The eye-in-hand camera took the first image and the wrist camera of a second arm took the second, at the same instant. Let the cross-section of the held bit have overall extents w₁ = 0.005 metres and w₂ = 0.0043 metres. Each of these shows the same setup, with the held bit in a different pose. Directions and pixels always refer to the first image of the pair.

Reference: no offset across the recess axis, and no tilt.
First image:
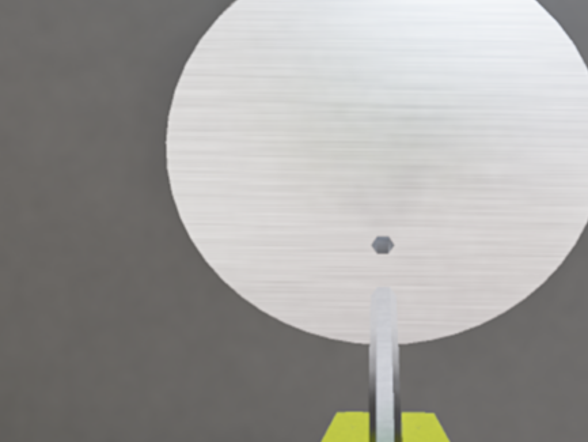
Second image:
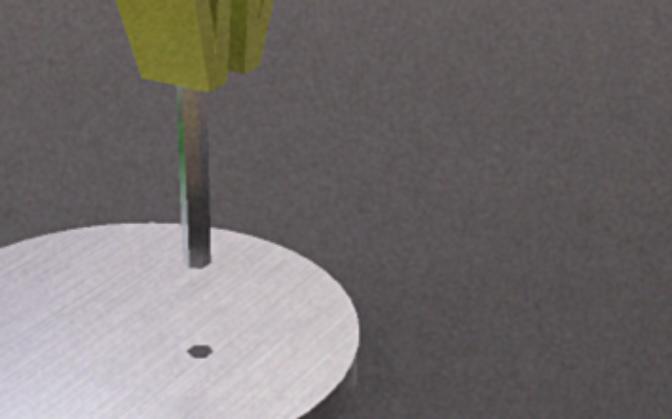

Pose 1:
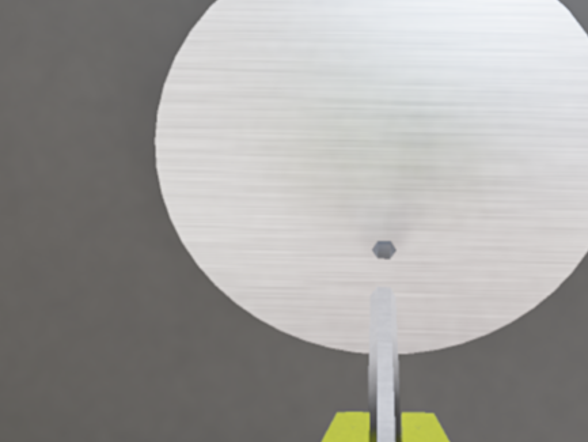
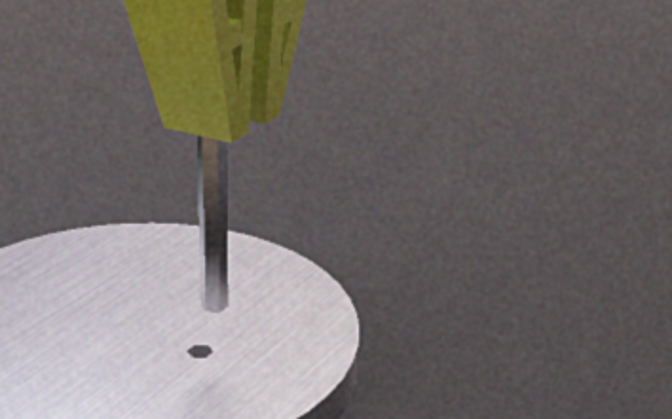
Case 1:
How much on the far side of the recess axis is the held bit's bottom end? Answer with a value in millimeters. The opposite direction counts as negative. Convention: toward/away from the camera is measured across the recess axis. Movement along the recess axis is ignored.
3.6
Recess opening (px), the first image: x=384, y=250
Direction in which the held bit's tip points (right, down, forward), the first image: [0.00, -0.40, 0.92]

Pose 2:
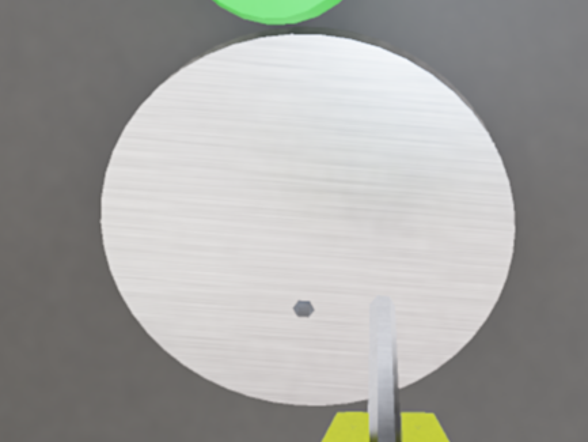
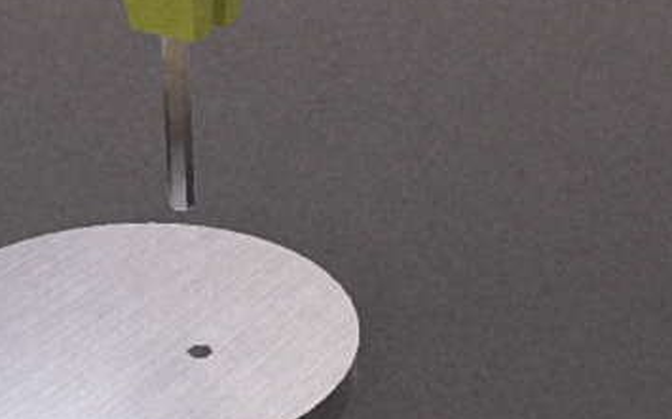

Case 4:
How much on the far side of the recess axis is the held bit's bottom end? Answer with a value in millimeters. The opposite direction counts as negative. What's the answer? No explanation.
-15.3
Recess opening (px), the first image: x=303, y=309
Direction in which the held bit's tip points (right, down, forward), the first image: [0.00, -0.34, 0.94]

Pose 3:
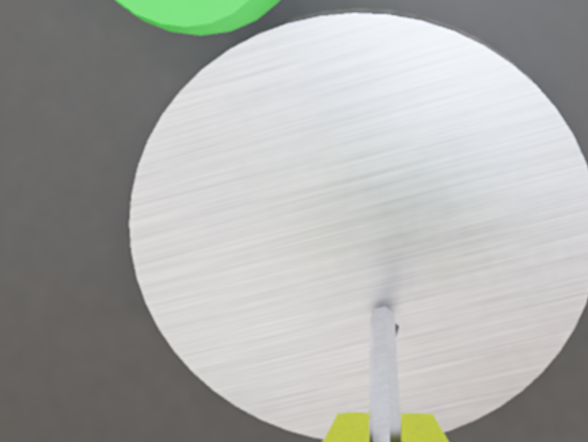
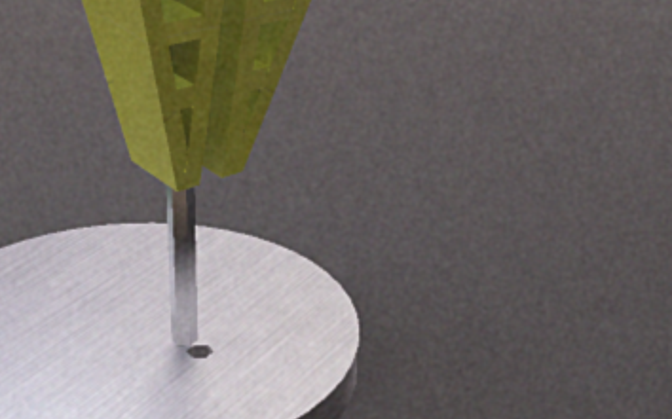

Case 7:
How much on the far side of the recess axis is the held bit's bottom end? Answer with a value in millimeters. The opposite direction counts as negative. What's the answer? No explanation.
-3.4
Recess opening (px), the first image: x=386, y=329
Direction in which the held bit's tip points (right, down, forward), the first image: [0.00, -0.27, 0.96]
